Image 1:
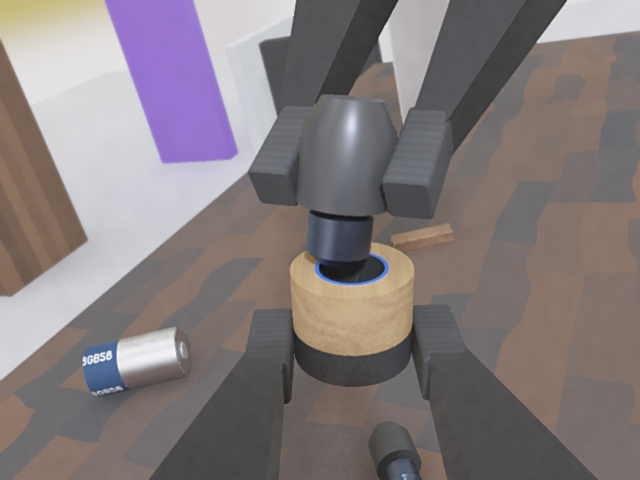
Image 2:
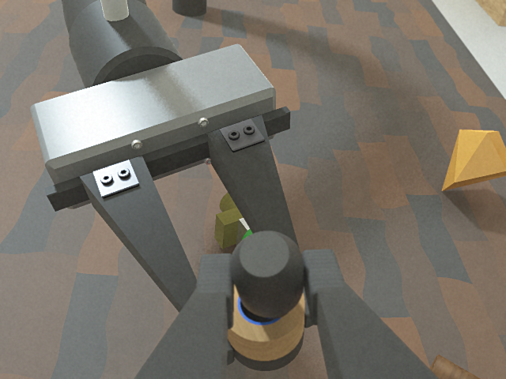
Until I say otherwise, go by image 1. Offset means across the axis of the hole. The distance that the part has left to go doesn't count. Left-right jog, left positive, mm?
-3.5 mm
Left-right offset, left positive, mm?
3.5 mm
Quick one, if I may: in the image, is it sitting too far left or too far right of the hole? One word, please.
left
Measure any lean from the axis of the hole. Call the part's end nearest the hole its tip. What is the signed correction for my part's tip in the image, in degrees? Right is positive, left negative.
7°
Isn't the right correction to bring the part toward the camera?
Yes
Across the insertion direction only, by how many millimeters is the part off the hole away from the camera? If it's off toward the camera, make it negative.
+1.4 mm
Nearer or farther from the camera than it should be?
farther
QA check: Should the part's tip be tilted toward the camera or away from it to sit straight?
The tip should be tilted 9° away from the camera.
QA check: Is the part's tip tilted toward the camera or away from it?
The tip is tilted 9° toward the camera.
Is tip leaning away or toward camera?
toward
